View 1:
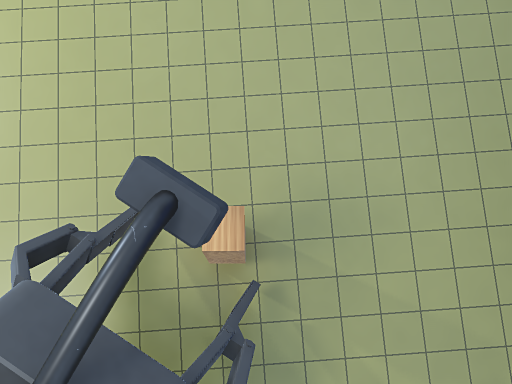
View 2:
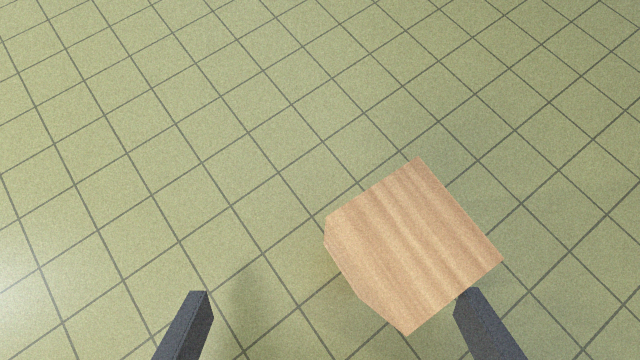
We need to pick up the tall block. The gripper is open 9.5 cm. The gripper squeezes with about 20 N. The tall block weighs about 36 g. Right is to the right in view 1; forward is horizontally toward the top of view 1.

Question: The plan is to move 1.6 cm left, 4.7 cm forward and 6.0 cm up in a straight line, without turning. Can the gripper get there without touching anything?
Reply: No
